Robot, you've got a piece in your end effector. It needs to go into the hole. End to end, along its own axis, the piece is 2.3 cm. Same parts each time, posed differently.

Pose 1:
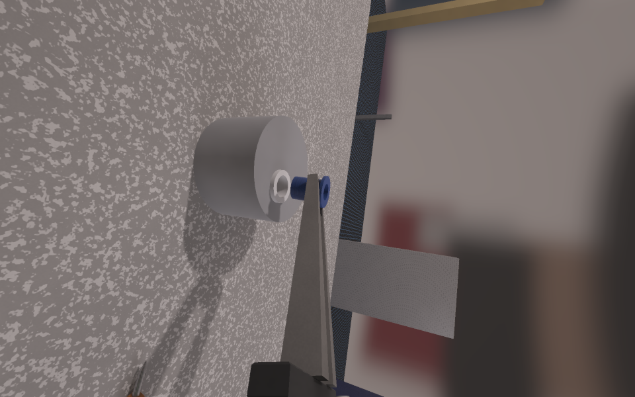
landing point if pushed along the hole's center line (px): (280, 186)

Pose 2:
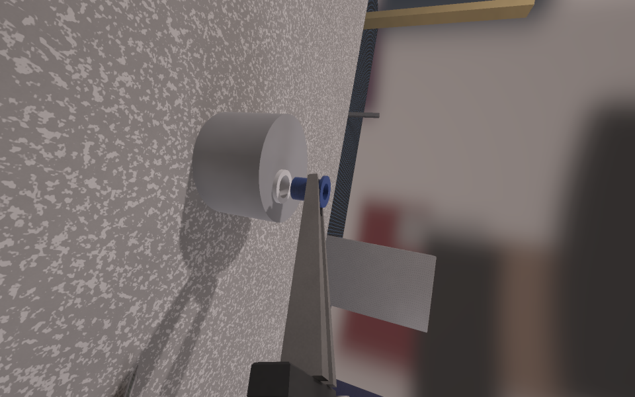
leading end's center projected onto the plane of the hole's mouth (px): (284, 186)

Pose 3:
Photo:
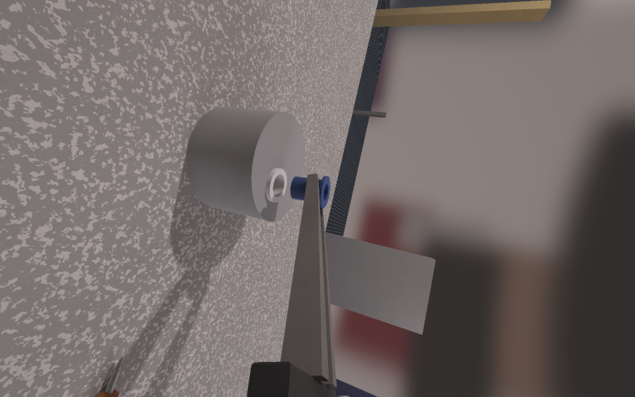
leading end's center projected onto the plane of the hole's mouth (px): (280, 184)

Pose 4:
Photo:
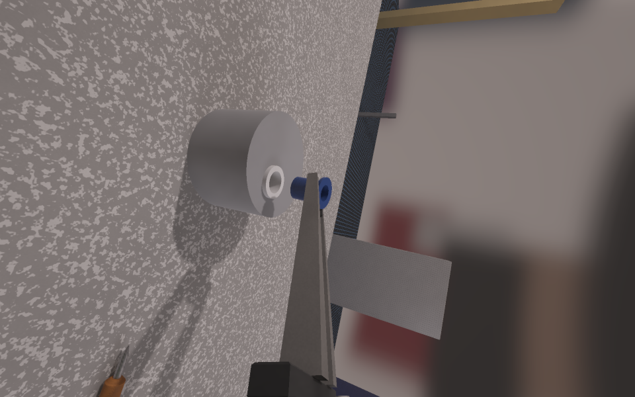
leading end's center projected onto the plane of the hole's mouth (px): (276, 184)

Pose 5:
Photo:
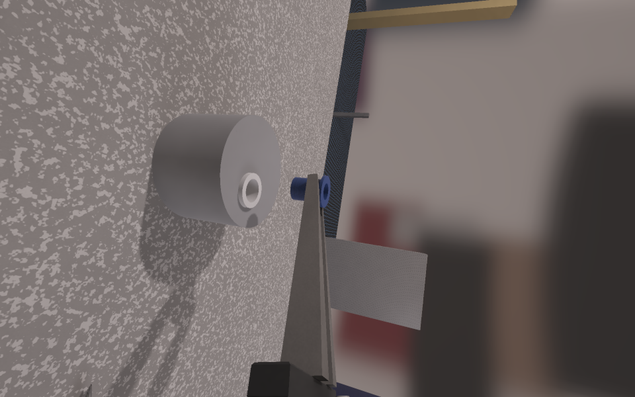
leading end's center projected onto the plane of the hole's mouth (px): (261, 184)

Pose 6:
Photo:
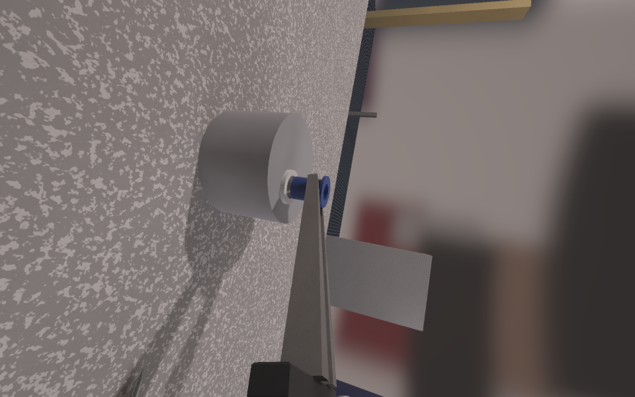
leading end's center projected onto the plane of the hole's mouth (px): (291, 187)

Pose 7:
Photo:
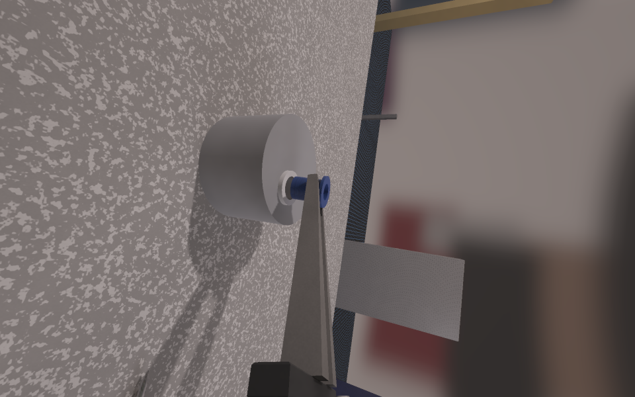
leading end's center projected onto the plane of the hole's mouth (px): (292, 187)

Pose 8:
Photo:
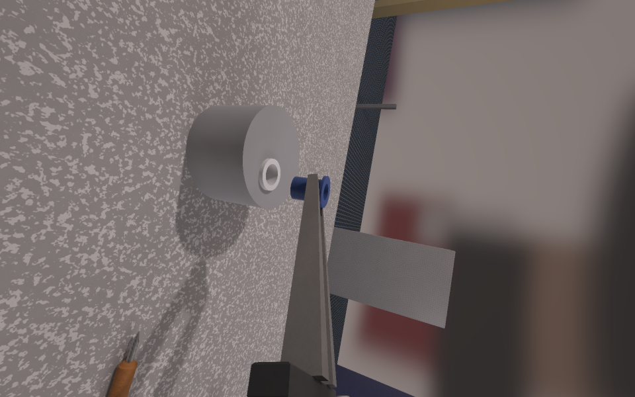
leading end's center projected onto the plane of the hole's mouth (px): (266, 183)
